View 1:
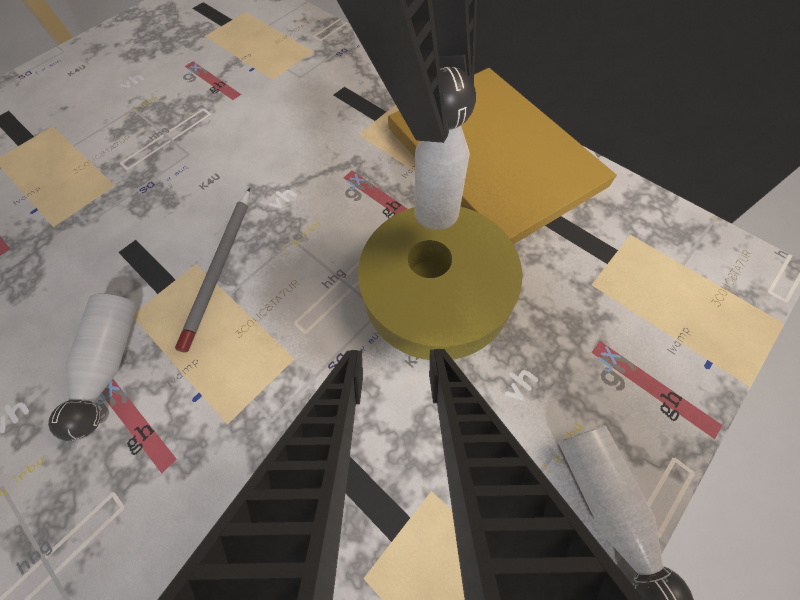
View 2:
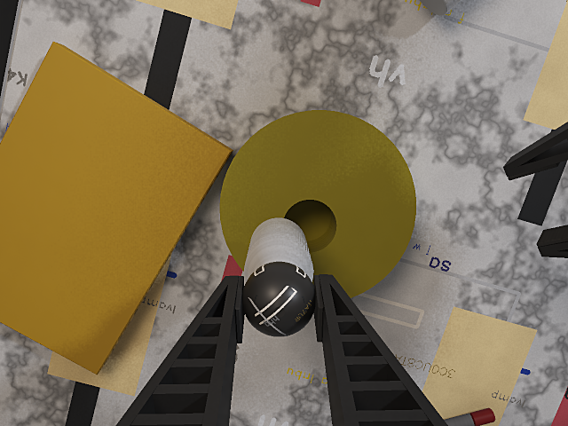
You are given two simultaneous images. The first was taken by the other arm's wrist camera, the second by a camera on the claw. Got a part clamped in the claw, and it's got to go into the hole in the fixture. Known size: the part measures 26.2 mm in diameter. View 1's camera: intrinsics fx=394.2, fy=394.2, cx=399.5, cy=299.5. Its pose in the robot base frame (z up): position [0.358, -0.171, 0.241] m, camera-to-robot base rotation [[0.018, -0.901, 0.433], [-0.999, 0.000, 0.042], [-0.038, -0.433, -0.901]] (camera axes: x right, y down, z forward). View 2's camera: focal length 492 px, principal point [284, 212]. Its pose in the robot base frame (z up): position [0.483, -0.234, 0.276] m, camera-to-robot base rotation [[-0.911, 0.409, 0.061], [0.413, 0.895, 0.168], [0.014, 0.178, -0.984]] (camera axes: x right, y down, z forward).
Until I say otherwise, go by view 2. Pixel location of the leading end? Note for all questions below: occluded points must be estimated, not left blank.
[278, 245]
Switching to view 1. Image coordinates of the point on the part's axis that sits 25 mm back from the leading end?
[439, 182]
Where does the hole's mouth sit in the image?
[429, 258]
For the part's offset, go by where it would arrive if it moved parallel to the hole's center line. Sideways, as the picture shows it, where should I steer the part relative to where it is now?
Further left
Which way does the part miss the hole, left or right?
right
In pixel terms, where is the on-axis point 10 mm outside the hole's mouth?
[430, 250]
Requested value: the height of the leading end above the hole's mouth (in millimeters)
25.5
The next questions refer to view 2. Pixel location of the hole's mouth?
[309, 226]
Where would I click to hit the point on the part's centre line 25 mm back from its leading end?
[278, 258]
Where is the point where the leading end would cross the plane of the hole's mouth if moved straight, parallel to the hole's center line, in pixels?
[278, 233]
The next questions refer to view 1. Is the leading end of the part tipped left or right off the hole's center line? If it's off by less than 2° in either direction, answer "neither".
neither
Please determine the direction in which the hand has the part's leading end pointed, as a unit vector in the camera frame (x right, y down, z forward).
[0.02, 0.43, 0.90]
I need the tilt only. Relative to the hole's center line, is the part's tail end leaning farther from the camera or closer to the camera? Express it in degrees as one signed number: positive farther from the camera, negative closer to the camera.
0
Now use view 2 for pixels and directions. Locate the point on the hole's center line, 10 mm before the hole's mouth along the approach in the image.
[310, 230]
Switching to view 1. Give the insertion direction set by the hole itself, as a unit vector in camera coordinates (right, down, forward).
[0.04, 0.43, 0.90]
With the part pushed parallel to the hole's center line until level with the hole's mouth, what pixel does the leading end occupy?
[434, 237]
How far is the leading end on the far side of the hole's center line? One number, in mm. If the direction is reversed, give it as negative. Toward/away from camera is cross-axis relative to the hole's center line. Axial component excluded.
16.5
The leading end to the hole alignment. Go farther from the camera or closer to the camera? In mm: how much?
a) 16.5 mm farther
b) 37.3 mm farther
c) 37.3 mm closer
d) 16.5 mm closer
d
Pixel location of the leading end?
[436, 212]
